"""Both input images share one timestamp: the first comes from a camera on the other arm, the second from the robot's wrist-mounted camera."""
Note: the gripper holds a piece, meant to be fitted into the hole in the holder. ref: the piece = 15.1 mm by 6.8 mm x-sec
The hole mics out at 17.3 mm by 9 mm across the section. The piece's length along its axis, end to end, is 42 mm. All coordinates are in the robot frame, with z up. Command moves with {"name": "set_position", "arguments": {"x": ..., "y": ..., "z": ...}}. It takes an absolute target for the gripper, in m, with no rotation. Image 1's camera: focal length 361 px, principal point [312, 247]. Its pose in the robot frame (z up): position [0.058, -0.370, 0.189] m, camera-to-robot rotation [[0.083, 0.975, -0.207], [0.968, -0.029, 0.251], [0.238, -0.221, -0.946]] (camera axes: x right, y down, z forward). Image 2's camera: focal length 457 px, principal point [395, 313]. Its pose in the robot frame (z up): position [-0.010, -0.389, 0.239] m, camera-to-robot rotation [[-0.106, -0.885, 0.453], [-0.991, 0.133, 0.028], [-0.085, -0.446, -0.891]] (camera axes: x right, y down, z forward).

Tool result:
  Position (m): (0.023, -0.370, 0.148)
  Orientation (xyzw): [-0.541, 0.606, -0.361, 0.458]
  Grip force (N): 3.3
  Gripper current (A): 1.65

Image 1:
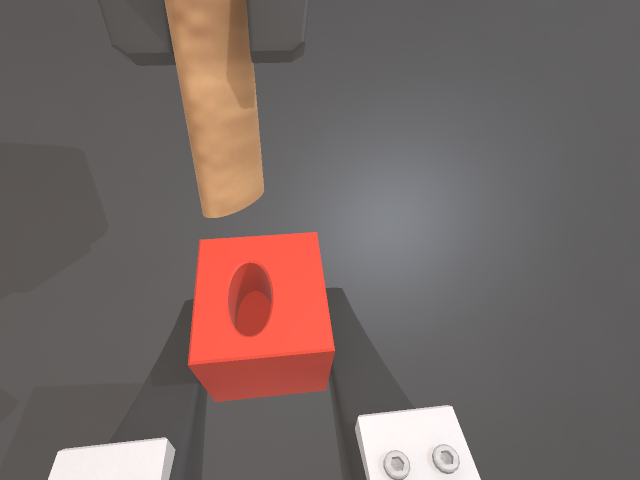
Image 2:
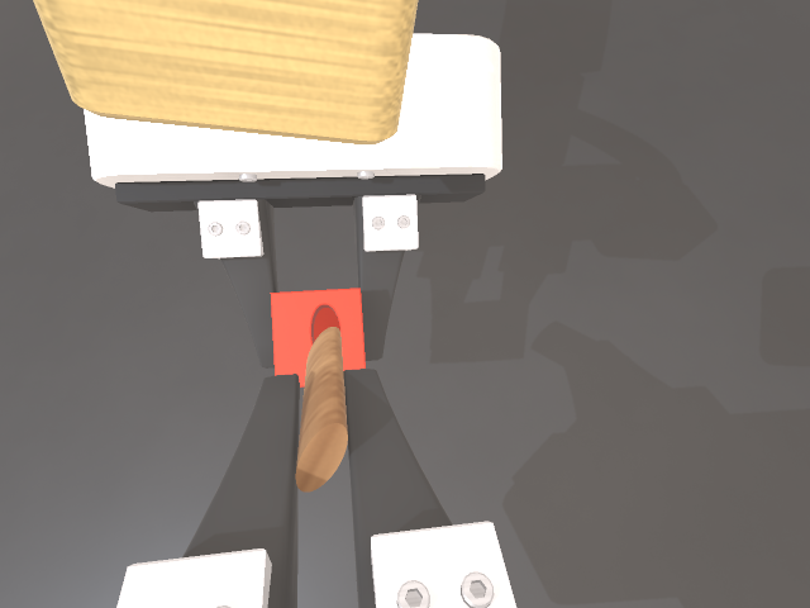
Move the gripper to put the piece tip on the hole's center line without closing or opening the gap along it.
{"name": "set_position", "arguments": {"x": 0.028, "y": -0.371, "z": 0.150}}
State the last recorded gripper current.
1.65 A
